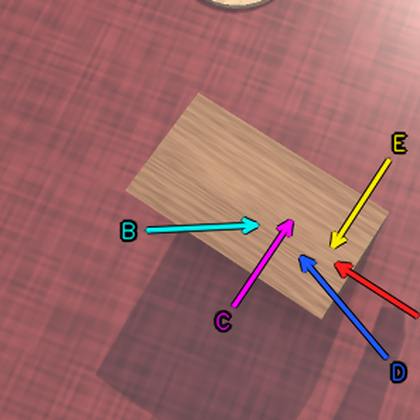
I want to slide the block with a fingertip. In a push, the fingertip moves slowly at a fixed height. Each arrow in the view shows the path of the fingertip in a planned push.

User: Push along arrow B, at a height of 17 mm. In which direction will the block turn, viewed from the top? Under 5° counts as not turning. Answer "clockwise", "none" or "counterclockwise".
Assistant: clockwise
